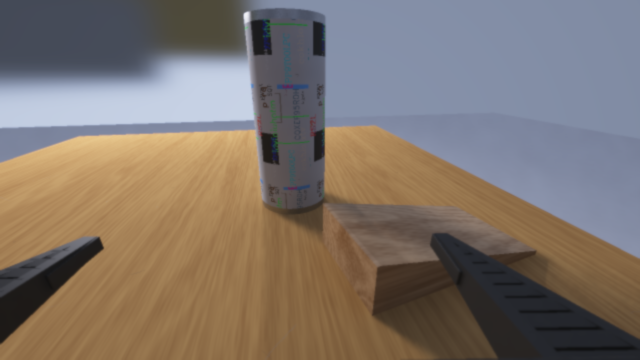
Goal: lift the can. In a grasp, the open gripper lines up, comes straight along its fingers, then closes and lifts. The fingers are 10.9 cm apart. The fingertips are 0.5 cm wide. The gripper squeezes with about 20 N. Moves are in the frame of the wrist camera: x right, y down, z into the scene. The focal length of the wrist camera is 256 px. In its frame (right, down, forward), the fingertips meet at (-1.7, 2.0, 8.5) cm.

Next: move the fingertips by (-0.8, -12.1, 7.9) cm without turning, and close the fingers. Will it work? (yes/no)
yes
